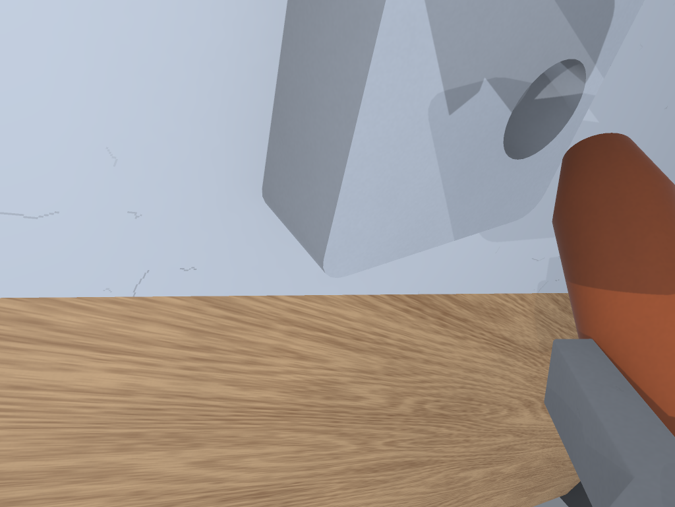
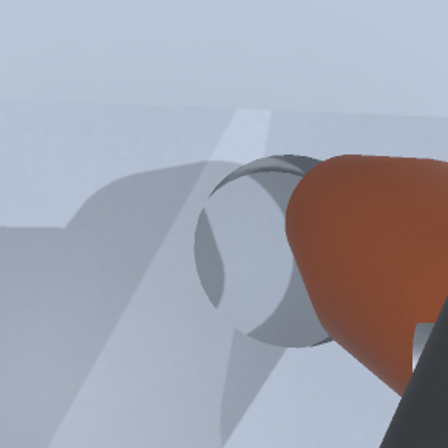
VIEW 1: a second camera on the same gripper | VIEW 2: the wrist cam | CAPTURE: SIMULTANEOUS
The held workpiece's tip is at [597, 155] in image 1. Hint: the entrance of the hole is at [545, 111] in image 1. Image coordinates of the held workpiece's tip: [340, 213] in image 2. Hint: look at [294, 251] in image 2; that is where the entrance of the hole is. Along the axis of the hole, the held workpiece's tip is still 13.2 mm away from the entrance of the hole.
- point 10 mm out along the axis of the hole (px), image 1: [583, 136]
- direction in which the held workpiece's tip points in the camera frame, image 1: [-0.01, -0.87, 0.50]
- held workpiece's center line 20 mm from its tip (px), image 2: [442, 287]
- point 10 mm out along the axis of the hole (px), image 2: [309, 242]
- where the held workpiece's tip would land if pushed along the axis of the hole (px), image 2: [318, 227]
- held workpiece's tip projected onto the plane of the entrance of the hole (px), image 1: [547, 123]
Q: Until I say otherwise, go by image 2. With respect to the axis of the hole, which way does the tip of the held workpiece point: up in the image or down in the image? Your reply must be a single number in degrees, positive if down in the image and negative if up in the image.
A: -27.2
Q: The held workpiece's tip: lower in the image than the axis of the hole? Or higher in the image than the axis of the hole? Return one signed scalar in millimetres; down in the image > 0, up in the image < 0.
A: -3
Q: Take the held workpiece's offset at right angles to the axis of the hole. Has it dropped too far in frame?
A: No
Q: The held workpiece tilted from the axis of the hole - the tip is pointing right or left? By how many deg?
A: left, 20.2 degrees
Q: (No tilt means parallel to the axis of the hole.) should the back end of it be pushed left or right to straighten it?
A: left
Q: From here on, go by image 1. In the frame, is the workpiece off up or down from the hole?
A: down
